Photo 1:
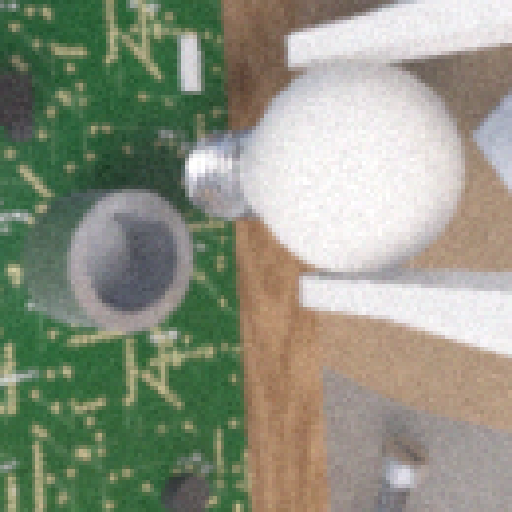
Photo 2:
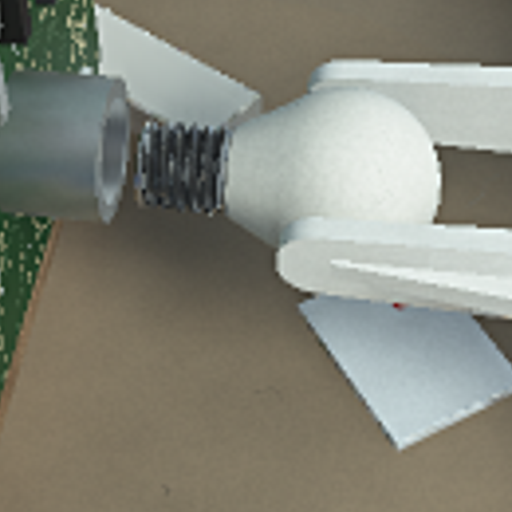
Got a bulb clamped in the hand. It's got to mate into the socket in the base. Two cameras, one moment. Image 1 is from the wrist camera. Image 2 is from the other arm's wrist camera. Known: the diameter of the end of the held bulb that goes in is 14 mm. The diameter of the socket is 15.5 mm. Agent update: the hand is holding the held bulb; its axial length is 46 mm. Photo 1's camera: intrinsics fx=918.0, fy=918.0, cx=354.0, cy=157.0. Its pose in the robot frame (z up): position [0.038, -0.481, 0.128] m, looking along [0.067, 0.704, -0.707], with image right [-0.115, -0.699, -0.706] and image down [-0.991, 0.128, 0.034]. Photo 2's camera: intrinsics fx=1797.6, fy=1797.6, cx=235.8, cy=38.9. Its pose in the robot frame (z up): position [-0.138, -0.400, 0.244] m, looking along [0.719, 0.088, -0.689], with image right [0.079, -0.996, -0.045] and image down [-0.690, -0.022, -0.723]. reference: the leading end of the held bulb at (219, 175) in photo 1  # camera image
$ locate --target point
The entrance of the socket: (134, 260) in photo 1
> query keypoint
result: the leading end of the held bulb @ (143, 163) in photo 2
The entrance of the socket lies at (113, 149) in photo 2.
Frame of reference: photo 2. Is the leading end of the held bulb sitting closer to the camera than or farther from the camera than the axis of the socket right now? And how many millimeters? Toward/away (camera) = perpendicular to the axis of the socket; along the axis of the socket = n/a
19.8 mm farther
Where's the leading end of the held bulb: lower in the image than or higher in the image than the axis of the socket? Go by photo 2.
Lower
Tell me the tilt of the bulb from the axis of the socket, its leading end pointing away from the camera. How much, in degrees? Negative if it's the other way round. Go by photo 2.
0
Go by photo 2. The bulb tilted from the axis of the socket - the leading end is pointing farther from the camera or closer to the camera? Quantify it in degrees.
0°
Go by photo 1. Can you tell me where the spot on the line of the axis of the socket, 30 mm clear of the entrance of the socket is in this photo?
(262, 267)
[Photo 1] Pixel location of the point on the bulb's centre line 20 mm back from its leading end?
(302, 170)
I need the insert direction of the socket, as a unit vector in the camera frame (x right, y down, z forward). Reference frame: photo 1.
[-0.71, 0.05, 0.71]
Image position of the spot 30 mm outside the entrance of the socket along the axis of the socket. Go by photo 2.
(321, 167)
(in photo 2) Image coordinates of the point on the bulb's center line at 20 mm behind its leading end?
(271, 175)
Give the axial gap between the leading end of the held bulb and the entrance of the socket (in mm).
0.7
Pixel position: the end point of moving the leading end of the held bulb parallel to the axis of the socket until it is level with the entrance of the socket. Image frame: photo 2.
(139, 163)
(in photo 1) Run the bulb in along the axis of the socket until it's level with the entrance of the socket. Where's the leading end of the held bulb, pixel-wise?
(216, 175)
